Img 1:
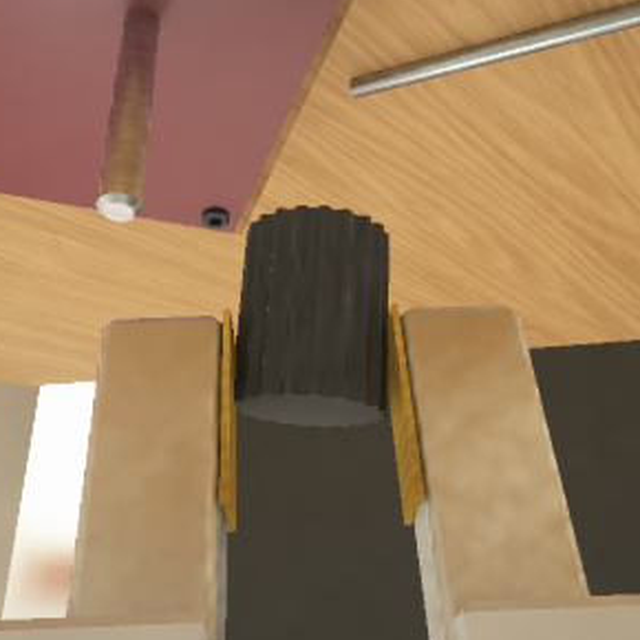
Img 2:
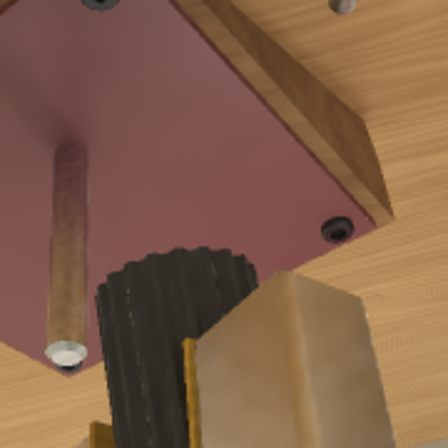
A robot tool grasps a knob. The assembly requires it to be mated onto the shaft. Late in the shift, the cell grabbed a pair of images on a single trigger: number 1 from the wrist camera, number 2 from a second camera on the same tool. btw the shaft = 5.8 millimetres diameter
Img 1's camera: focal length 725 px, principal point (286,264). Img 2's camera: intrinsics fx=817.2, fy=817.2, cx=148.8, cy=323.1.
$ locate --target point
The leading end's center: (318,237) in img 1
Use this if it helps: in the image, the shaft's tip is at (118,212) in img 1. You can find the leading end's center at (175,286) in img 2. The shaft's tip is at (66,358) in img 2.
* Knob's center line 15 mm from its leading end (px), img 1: (311,350)
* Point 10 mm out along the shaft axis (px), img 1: (110,275)
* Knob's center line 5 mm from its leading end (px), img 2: (182,326)
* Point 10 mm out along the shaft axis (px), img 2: (64,422)
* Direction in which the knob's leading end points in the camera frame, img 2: [-0.15, -0.91, 0.39]
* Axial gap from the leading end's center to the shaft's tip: 4.6 mm
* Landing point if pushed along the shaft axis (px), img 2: (173,255)
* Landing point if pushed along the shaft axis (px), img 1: (316,210)

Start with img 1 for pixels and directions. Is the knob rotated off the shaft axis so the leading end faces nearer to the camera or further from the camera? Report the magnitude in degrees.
12° nearer

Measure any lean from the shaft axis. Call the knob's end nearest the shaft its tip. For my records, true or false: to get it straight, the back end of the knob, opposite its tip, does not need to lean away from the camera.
True

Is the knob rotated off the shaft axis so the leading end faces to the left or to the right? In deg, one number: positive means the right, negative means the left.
+5

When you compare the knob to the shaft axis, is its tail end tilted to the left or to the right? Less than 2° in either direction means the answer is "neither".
Left

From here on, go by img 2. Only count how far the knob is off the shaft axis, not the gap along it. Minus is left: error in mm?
13.7 mm

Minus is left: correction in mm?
-13.7 mm
